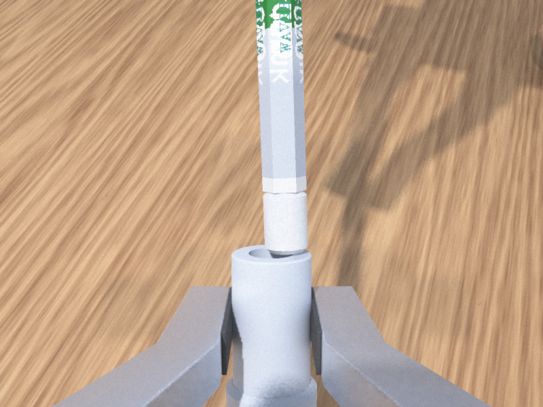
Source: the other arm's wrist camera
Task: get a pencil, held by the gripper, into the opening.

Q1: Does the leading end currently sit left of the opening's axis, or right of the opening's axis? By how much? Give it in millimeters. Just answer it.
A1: right, 3.3 mm
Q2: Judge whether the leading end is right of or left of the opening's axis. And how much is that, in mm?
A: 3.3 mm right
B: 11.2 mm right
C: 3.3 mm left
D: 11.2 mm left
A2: A
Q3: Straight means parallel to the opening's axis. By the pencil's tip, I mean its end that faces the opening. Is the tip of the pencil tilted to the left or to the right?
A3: The tip is tilted to the right.
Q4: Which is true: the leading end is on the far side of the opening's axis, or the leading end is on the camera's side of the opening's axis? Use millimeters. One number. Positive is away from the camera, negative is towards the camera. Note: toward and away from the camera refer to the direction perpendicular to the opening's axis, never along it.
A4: +0.3
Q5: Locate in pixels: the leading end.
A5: (286, 250)
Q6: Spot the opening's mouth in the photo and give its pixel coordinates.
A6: (271, 253)
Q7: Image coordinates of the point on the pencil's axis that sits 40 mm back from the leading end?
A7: (280, 62)
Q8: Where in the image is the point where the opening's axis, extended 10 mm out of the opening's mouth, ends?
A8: (271, 207)
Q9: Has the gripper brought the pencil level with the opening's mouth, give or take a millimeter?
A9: yes
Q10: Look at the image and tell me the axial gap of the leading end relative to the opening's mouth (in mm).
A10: 0.4 mm
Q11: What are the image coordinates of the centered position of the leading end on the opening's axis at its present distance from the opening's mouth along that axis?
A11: (271, 251)
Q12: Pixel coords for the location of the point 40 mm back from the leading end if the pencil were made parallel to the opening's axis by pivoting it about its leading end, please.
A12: (287, 61)
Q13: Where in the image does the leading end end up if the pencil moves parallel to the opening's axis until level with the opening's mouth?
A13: (286, 252)
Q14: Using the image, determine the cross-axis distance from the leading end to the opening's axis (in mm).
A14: 3.3 mm
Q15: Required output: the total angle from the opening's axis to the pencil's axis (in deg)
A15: 2°
